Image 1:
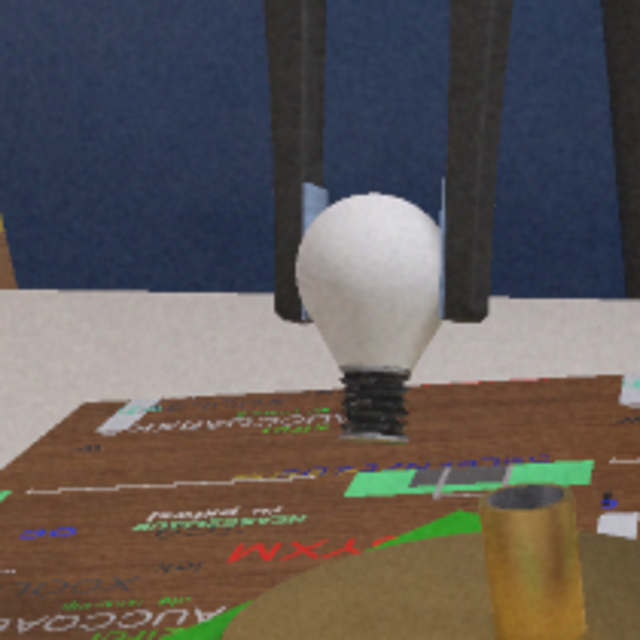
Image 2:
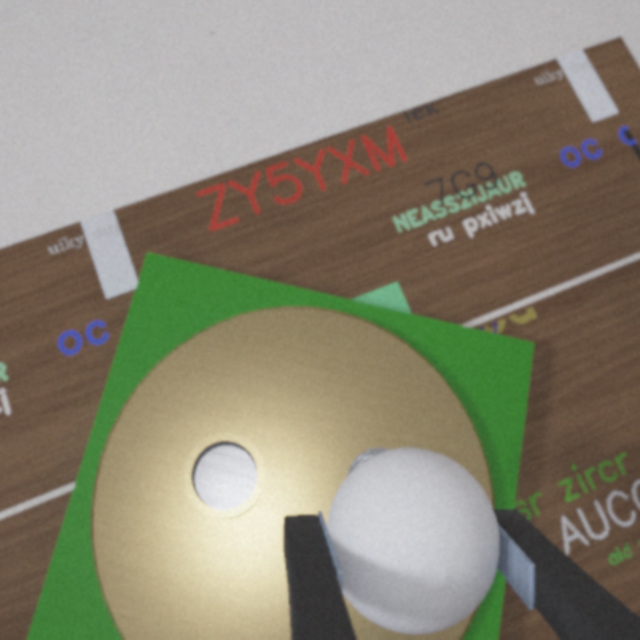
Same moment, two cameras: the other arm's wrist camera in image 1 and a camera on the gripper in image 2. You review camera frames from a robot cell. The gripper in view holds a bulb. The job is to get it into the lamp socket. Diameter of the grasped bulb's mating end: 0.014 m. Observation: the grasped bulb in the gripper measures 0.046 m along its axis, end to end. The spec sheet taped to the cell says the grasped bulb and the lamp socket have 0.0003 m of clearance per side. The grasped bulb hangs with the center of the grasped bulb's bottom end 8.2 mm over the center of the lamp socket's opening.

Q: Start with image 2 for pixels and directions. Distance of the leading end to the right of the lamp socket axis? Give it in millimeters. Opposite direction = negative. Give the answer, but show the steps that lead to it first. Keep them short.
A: Leading end at (377, 479), lamp socket at (224, 474)
Gap along the axis ≈ 8.2 mm
Pushed straight in, it lands at (372, 481)
Its miss has a component of 148.0 px right
Scale that way ≈ 4.53 px/mm
Offset = 148.0 / 4.53 = 32.7 mm
=> 32.7
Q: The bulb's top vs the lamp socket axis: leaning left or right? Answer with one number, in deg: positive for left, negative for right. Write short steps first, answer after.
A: Leading end at (377, 479)
30 mm back along its center line: (409, 533)
If it were straight, that would be at (402, 471)
The difference has a component of 7.1 px right
At about 5.58 px/mm, that's 7.1 / 5.58 = 1.3 mm
Its top leans asin(1.3 / 30) = 2° that way, so its leading end points left
=> -2
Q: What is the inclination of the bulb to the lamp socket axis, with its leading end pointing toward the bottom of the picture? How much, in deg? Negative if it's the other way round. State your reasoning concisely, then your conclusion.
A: Leading end at (377, 479)
30 mm back along its center line: (409, 533)
If it were straight, that would be at (402, 471)
The difference has a component of 62.5 px toward the bottom of the picture
At about 6.0 px/mm, that's 62.5 / 6.0 = 10.4 mm
Its top leans asin(10.4 / 30) = 20° that way, so its leading end points toward the top of the picture
=> -20
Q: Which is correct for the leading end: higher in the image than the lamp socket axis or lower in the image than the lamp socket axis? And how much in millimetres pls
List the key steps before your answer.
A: Leading end at (377, 479), lamp socket at (224, 474)
Gap along the axis ≈ 8.2 mm
Pushed straight in, it lands at (372, 481)
Its miss has a component of 5.8 px toward the bottom of the picture
Scale that way ≈ 4.77 px/mm
Offset = 5.8 / 4.77 = 1.2 mm
=> lower, 1.2 mm
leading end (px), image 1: (373, 442)
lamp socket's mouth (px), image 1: (525, 497)
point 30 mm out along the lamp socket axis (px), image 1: (508, 338)
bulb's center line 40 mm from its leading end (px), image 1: (378, 230)
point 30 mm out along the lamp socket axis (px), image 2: (219, 466)
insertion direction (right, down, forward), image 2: [-0.08, 0.35, 0.93]
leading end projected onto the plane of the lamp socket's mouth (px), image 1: (379, 483)
